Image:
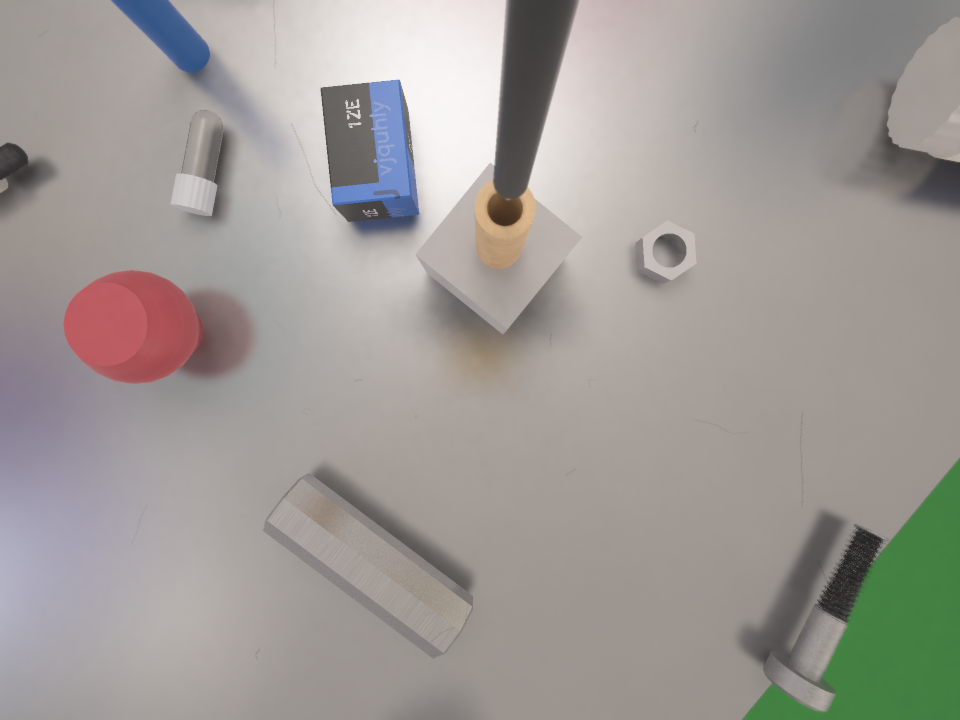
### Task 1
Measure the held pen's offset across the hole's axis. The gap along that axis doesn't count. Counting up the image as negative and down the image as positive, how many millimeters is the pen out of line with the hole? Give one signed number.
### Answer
-0.8 mm
